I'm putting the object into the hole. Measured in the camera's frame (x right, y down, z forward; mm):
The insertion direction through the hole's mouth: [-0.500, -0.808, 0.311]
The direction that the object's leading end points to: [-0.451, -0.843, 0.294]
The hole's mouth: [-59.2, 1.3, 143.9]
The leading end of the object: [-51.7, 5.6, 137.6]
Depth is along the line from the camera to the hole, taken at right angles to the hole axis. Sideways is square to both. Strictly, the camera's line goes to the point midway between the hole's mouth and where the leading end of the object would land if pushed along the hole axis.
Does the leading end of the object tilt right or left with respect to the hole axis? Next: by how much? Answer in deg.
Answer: right, 3 degrees
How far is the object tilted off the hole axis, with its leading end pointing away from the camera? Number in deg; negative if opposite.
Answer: -2
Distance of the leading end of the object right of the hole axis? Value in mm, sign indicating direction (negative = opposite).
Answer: 3
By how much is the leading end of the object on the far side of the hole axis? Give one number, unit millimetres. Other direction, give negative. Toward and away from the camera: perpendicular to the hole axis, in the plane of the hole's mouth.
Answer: -5
